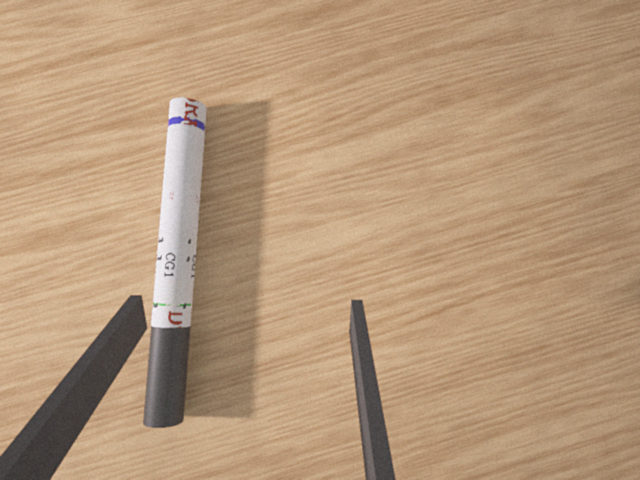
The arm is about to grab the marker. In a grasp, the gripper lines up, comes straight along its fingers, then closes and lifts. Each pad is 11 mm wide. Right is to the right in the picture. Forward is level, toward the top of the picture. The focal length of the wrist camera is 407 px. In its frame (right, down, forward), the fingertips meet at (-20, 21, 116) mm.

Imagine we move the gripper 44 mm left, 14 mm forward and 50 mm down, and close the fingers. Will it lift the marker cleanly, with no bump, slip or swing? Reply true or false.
false

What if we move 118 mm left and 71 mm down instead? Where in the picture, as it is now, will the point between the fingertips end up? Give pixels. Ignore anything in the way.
(12, 302)
